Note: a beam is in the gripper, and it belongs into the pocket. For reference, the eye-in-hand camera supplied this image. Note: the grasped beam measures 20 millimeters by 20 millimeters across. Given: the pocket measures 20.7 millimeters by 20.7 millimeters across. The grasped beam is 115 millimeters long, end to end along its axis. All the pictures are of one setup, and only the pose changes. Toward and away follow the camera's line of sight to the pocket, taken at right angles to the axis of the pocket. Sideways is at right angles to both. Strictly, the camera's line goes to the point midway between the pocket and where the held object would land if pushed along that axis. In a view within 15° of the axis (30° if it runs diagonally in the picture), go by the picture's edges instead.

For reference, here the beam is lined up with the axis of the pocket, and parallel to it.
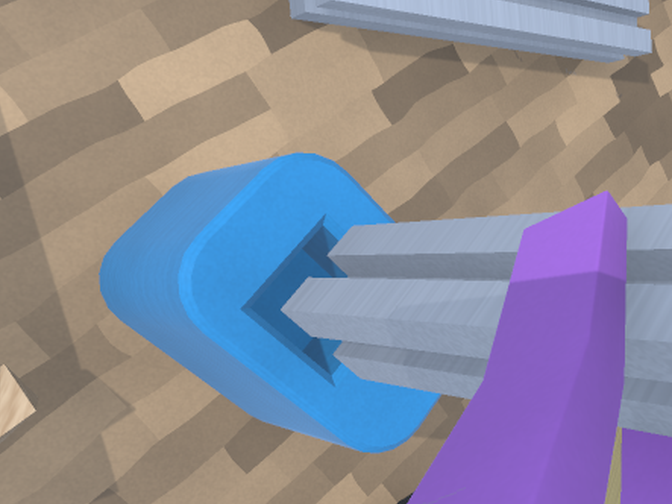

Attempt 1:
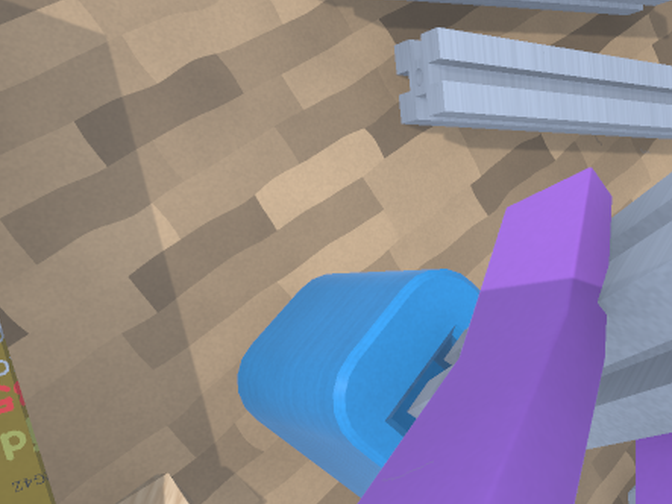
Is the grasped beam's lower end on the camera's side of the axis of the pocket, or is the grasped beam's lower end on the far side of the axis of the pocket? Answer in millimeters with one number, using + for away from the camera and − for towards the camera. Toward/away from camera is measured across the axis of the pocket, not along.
1
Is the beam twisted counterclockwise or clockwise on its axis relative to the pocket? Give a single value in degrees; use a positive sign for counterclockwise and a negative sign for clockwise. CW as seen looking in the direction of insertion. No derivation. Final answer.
1
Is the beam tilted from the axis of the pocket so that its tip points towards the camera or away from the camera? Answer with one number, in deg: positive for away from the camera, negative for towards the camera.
21
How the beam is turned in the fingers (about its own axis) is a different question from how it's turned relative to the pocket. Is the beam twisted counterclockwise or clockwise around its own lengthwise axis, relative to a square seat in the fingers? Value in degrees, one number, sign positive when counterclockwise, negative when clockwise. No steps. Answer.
0
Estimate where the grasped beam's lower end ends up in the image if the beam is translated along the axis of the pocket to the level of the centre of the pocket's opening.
(464, 396)

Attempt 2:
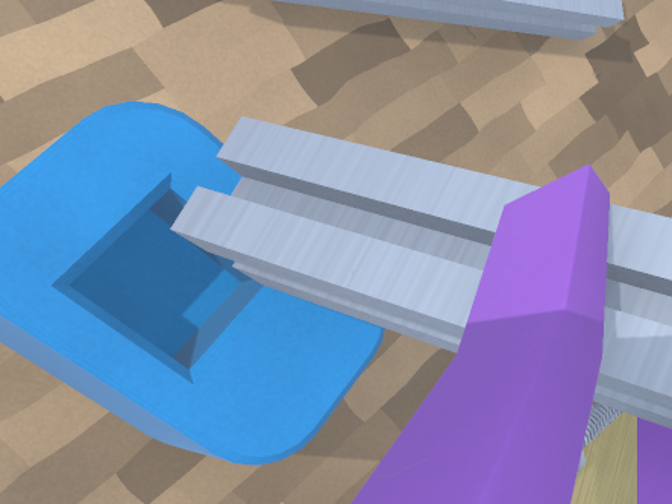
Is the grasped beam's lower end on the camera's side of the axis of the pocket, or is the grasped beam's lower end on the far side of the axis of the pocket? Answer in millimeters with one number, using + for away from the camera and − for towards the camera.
12
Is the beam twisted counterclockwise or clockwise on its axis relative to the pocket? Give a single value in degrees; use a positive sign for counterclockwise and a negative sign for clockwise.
14
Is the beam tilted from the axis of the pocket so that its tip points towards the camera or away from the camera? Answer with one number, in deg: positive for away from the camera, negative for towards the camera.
-14
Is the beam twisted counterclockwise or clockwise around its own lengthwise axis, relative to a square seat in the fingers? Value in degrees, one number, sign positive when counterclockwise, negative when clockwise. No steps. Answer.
14
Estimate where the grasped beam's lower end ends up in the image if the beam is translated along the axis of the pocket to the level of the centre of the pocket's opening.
(237, 211)

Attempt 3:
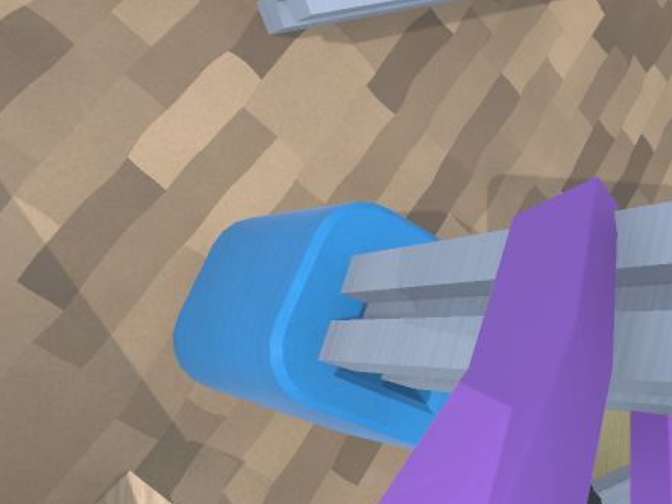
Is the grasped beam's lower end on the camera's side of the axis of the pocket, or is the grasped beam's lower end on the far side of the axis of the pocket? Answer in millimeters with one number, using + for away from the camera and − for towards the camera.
-7
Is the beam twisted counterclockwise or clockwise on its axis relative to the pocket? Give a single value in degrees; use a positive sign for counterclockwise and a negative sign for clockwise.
5
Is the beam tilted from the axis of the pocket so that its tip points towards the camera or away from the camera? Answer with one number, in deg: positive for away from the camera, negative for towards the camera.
6
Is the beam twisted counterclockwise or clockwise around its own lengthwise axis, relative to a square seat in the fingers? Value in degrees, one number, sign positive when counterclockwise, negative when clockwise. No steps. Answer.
21
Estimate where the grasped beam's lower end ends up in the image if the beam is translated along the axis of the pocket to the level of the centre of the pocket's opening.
(380, 323)

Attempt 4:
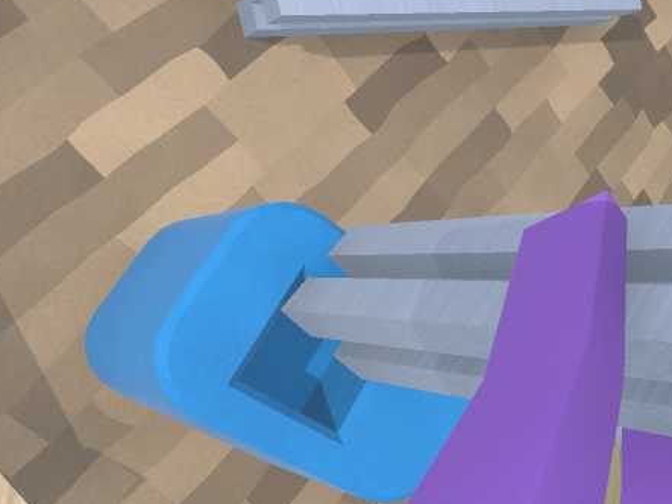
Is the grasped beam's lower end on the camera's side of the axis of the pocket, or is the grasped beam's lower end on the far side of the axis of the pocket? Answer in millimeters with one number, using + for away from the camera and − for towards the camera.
5
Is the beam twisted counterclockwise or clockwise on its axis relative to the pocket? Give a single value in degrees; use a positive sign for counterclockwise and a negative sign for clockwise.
-8
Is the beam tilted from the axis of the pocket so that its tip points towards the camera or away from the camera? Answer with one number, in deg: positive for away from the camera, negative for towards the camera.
-2
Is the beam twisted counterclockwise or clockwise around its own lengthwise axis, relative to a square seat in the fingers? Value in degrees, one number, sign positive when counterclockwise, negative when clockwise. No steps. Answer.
0
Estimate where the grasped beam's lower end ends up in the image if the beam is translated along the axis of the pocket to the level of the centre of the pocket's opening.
(354, 302)
